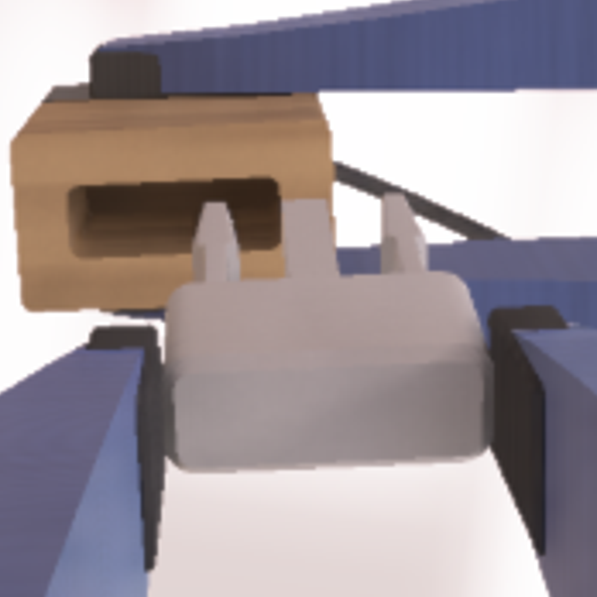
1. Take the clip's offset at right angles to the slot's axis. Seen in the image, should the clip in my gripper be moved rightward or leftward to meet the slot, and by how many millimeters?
Leftward, 13 mm

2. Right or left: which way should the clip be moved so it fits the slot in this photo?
left

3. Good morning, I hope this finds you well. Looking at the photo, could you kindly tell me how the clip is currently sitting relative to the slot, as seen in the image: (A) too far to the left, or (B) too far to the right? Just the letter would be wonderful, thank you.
B

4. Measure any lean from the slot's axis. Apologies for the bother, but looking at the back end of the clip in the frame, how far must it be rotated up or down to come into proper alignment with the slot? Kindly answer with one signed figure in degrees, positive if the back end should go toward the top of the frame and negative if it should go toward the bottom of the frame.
+8°

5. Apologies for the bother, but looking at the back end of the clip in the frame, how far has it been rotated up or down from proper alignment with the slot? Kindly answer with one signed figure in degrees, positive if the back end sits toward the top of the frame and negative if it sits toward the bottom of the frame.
-8°

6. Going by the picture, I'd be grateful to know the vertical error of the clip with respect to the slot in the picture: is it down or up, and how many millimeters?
Up, 1 mm

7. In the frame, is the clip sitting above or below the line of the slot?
Above

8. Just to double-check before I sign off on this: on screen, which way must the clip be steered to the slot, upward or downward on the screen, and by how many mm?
Downward, 1 mm
